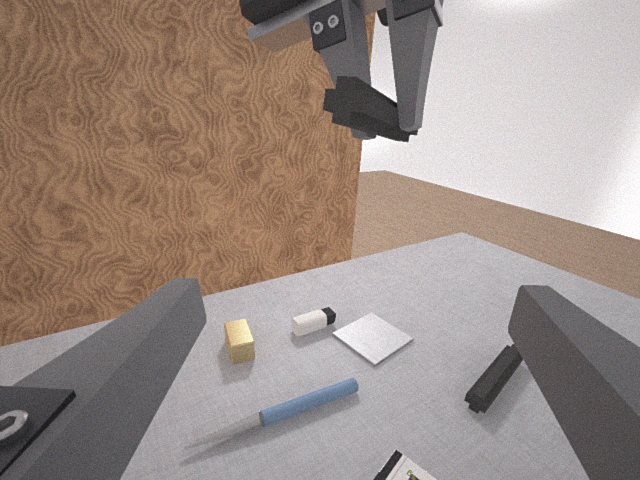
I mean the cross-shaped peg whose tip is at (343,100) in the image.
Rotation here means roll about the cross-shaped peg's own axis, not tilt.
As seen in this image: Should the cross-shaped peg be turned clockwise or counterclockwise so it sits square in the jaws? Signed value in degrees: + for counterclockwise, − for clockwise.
17
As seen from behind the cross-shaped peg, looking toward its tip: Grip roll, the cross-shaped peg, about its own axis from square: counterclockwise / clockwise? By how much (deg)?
counterclockwise, 17 degrees
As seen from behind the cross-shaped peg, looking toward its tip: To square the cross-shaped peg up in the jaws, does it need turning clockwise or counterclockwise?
clockwise
